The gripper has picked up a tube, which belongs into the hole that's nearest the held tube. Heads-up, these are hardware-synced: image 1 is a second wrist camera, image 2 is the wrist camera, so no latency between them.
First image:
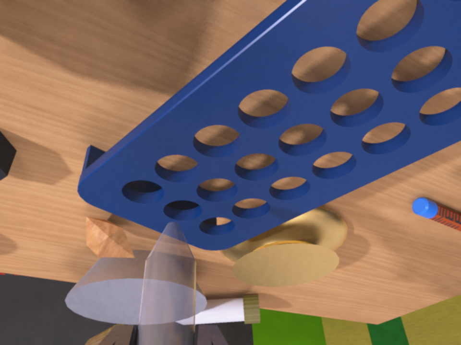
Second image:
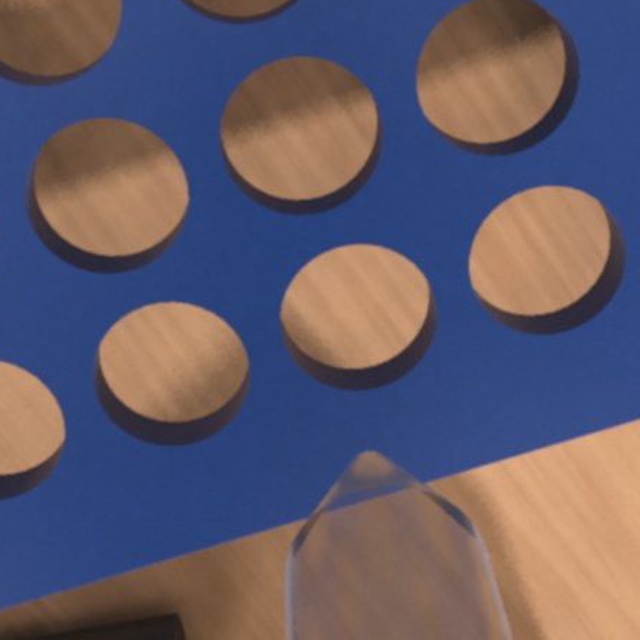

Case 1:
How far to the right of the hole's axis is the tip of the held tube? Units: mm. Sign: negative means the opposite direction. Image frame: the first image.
-1
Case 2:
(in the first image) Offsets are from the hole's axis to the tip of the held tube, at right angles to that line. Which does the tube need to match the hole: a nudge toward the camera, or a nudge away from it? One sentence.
It needs a nudge away from the camera.
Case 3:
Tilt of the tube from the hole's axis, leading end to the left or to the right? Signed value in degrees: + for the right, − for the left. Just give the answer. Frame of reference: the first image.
+1
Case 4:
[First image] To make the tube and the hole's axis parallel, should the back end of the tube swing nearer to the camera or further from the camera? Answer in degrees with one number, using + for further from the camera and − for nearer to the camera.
+3
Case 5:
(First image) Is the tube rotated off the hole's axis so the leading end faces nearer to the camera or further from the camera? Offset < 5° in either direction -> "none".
none
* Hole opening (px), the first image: (177, 169)
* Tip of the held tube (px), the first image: (173, 225)
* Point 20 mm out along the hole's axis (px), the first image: (175, 217)
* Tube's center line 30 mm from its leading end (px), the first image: (167, 321)
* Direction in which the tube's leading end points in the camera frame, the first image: [-0.04, -0.77, 0.64]
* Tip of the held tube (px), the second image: (370, 470)
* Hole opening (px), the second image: (358, 318)
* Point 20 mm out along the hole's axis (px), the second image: (380, 410)
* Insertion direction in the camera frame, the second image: [-0.04, -0.24, 0.97]
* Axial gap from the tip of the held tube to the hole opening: 25 mm
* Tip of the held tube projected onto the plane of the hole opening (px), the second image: (345, 345)
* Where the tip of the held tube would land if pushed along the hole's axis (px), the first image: (176, 163)
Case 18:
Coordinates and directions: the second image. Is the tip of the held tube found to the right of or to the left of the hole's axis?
Left
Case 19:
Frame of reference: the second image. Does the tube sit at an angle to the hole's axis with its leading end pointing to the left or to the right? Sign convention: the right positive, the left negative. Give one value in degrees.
+1
